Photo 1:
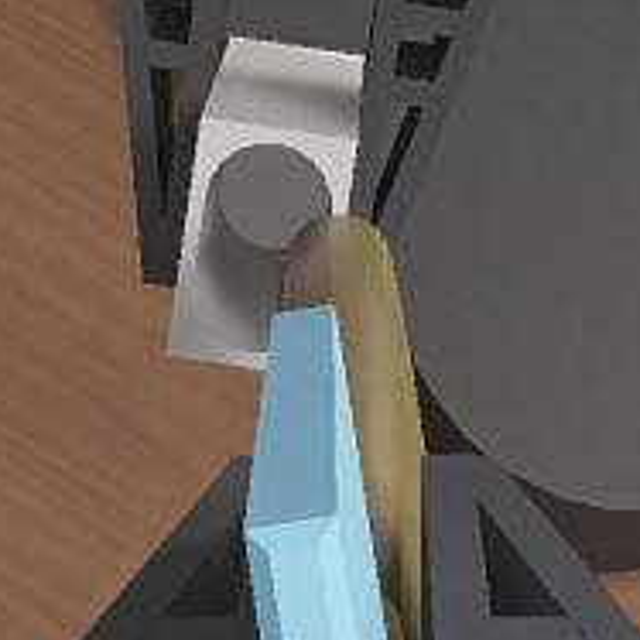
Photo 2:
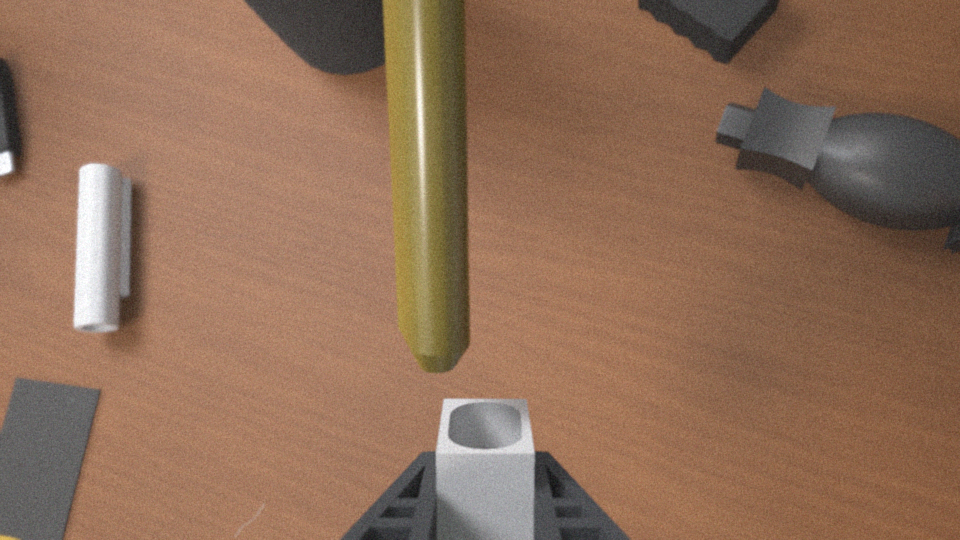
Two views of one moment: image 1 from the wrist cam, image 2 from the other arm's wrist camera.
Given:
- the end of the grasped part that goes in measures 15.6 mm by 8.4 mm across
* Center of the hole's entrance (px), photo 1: (261, 248)
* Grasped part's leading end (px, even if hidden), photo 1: (345, 306)
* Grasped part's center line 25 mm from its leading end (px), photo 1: (347, 358)
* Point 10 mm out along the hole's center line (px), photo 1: (255, 279)
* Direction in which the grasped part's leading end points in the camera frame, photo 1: [-0.02, 0.04, 1.00]
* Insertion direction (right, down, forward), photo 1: [0.01, -0.08, 1.00]
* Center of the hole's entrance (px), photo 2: (485, 423)
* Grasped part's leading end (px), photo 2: (433, 359)
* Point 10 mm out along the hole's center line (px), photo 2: (485, 357)
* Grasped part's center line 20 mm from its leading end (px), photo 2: (429, 224)
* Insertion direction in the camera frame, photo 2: [0.00, 0.98, 0.20]
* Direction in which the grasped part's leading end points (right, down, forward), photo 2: [0.01, 0.95, 0.32]
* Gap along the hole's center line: 9 mm
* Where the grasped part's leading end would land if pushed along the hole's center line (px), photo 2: (434, 420)
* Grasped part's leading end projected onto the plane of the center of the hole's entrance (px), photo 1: (347, 276)
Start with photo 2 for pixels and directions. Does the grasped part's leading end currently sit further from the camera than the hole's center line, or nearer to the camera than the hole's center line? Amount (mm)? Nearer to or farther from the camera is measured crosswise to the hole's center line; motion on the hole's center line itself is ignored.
Further, 1 mm
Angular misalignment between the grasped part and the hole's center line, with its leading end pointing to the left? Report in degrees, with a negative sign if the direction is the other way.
-1
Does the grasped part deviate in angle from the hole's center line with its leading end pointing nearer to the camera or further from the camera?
Further
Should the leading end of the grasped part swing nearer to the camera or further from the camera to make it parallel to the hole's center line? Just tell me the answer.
Nearer
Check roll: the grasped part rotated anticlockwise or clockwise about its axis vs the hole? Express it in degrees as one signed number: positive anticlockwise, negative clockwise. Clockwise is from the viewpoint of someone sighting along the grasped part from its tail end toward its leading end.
18
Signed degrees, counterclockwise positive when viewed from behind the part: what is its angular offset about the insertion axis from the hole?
+18
